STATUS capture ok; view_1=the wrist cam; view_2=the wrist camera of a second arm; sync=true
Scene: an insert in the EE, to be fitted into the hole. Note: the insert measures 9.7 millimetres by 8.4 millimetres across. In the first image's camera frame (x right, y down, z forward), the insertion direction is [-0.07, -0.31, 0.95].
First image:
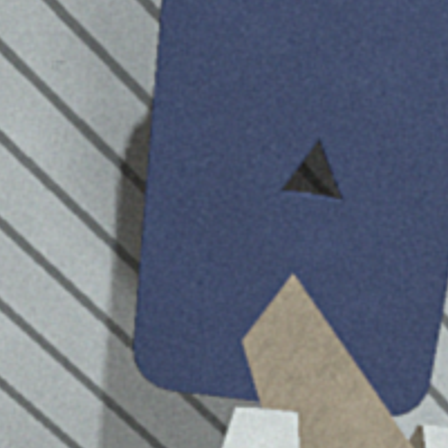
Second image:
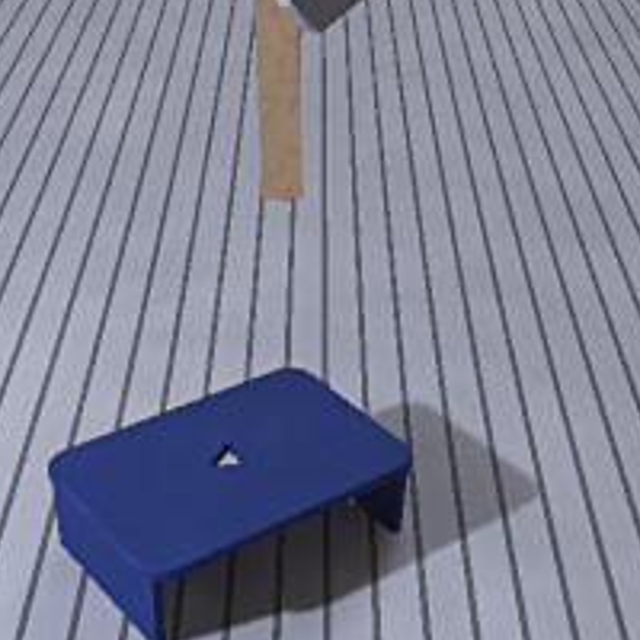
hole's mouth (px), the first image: (313, 177)
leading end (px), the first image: (286, 321)
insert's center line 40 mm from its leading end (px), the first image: (343, 431)
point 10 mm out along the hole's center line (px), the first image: (315, 181)
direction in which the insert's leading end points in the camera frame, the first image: [-0.17, -0.33, 0.93]
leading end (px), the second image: (281, 195)
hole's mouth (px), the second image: (230, 456)
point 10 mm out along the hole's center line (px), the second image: (230, 426)
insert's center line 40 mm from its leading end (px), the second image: (274, 16)
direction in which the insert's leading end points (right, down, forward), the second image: [0.01, 0.80, 0.59]
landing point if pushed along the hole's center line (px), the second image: (275, 448)
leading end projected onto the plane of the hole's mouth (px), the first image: (282, 240)
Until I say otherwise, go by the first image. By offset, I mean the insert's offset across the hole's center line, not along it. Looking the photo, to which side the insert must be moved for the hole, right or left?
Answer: Right
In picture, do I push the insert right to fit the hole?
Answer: Yes
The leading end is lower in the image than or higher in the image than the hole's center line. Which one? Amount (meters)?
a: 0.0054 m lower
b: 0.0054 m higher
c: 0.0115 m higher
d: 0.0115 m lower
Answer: d
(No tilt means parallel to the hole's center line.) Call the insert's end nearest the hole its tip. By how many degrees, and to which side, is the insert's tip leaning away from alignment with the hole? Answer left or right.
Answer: 6 degrees, left
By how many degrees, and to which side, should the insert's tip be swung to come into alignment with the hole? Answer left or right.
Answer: 6 degrees, right
